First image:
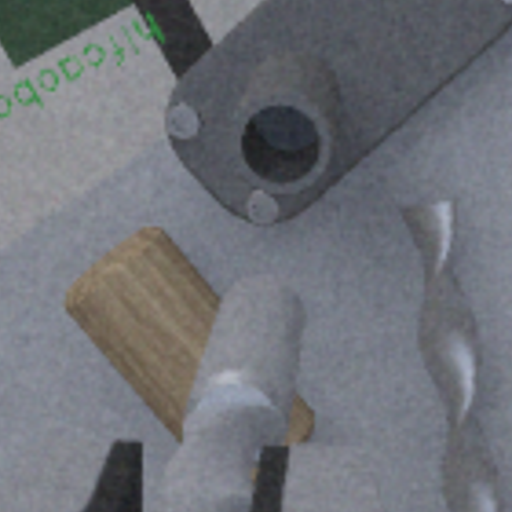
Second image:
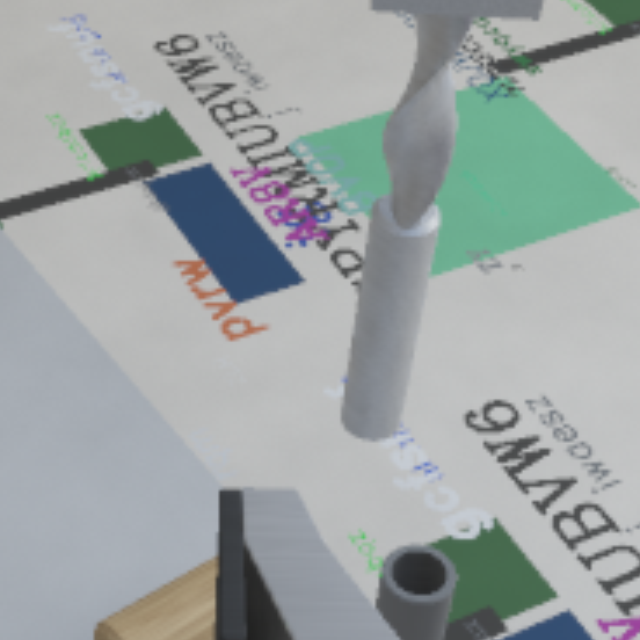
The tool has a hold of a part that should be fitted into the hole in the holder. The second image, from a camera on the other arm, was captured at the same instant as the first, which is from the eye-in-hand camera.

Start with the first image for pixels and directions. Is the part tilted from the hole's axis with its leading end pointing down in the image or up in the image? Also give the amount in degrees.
down, 1 degree

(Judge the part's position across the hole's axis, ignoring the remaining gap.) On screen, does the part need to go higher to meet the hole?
Yes

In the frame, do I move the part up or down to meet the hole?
up
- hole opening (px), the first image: (280, 144)
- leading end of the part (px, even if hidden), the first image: (262, 315)
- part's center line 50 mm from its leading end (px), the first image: (235, 427)
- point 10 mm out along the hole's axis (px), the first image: (277, 157)
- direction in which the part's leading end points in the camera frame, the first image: [-0.03, -0.34, 0.94]
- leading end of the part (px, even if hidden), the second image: (369, 422)
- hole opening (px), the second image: (419, 572)
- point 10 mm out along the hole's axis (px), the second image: (425, 541)
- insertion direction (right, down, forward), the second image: [-0.04, 0.63, 0.77]
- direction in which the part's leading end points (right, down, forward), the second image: [-0.06, 0.63, 0.78]
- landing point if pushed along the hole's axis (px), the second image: (350, 569)
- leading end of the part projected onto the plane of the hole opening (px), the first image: (279, 240)
